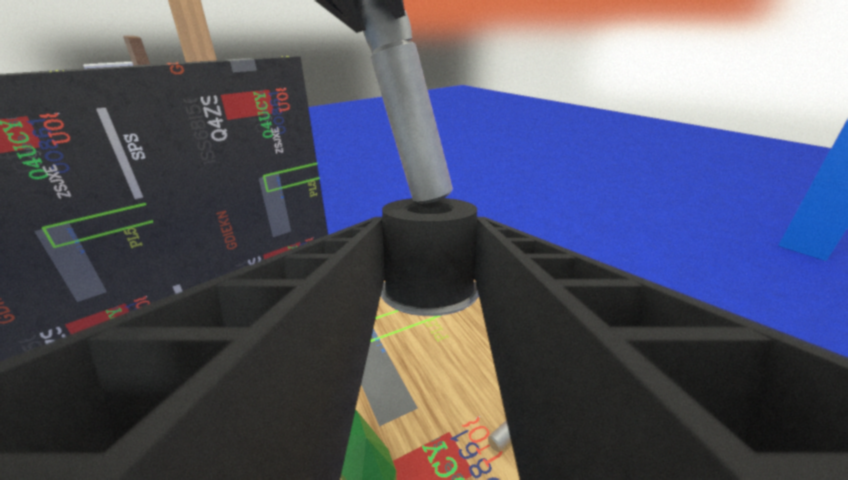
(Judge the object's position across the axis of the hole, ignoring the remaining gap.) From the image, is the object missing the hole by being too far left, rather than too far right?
No
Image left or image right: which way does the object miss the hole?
Image right
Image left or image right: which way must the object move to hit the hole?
Image left
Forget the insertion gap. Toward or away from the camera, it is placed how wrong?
Too far away from the camera
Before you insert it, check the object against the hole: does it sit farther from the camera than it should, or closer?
Farther
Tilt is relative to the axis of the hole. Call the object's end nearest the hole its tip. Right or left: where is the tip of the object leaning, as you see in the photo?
right
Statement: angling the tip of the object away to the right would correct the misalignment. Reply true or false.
false
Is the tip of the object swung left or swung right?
It's swung right.
